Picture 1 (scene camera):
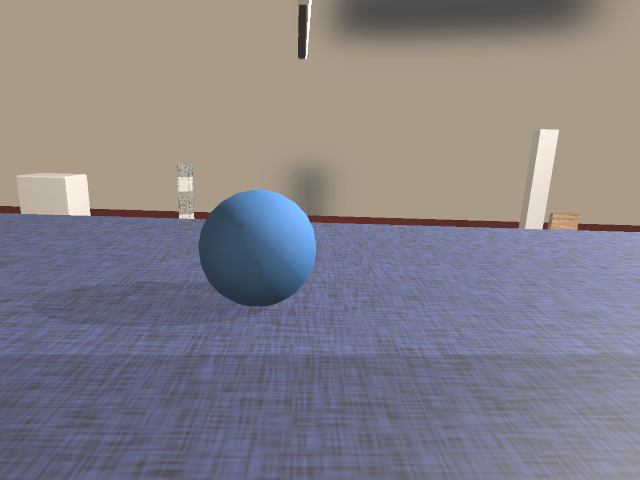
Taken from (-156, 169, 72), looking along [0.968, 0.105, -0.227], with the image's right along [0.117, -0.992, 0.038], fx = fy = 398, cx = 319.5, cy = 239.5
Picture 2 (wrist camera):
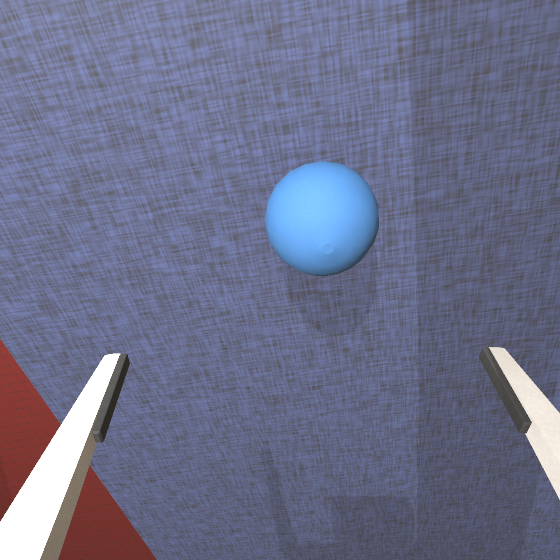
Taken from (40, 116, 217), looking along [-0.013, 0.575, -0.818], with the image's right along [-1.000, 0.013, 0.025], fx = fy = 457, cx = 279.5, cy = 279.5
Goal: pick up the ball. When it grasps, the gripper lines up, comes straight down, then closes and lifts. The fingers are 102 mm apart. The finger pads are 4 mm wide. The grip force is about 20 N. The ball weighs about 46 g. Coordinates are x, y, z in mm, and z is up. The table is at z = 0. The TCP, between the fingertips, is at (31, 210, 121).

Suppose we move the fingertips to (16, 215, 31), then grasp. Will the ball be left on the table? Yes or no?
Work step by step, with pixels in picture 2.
Open fingertips: (213, 224) and (435, 221)
Their height above the table: 31 mm
Way in: clear.
The fingers overlap it by 22 mm from their tips.
Width at the pads: 50 mm
Once gripped, the pads press on it about 10° from head-on.
Weight: about 46 g
Center of mass: (321, 219), 2 mm horizontally from the middle of where it's gripped
The pads can hold that.
Answer: No

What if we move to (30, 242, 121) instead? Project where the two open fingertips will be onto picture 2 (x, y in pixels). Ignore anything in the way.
(154, 428) and (461, 422)

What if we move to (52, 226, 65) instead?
(120, 292) and (369, 288)

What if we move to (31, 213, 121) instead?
(131, 366) and (477, 360)

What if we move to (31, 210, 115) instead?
(133, 344) and (472, 338)

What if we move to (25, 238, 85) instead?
(181, 344) and (442, 340)

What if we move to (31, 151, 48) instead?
(146, 84) and (440, 83)

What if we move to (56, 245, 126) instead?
(70, 451) and (386, 444)

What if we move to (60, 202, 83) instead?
(67, 265) and (361, 261)
